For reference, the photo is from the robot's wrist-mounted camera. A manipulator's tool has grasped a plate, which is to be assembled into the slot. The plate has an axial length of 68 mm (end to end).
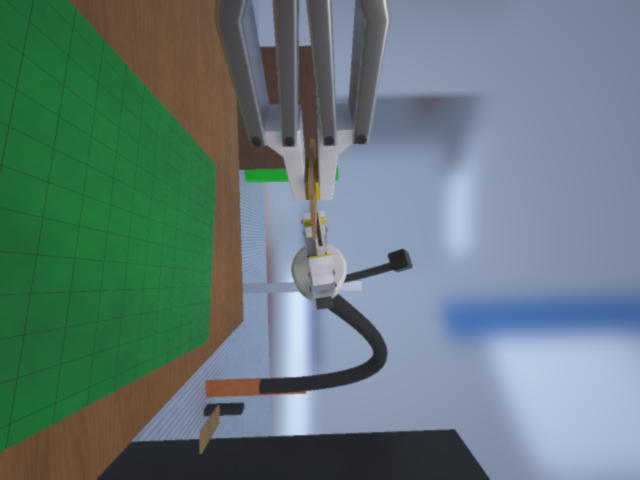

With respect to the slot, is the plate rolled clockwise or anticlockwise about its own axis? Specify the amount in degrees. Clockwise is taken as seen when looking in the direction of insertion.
Clockwise, 9°
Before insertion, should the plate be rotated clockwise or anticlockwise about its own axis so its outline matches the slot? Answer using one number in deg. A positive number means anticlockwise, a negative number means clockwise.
+9
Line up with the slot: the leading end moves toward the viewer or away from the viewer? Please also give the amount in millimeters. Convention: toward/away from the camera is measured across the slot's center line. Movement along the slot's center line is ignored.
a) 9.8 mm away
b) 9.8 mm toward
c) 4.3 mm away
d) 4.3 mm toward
c
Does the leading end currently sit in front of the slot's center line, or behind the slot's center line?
In front
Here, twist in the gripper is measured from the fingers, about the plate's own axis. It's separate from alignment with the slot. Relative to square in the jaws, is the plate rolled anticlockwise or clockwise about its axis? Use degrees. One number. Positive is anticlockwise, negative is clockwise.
-3
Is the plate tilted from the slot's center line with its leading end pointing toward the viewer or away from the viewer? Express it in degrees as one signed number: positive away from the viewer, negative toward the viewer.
-6
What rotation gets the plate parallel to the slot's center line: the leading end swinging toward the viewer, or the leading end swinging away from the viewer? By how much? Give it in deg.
Away, 6°
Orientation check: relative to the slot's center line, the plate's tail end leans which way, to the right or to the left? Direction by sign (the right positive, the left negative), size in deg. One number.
0
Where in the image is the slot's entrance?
(318, 229)
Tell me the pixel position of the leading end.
(314, 221)
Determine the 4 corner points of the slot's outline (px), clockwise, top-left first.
(313, 213), (317, 212), (323, 246), (318, 246)
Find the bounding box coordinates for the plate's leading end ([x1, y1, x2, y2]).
[312, 204, 317, 239]
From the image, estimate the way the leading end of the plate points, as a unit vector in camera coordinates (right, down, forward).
[0.00, 0.45, 0.89]
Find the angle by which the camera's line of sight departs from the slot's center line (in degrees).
24°
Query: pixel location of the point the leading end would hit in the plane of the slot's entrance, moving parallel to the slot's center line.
(315, 233)
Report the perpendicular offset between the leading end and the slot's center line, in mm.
5.0 mm
